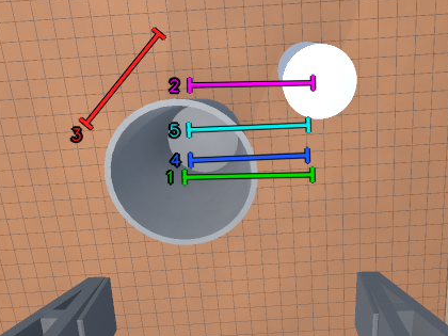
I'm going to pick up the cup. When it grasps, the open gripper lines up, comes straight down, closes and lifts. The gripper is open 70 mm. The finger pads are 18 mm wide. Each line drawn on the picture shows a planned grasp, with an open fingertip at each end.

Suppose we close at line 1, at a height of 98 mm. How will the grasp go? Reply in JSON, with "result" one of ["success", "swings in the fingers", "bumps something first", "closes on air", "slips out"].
{"result": "closes on air"}
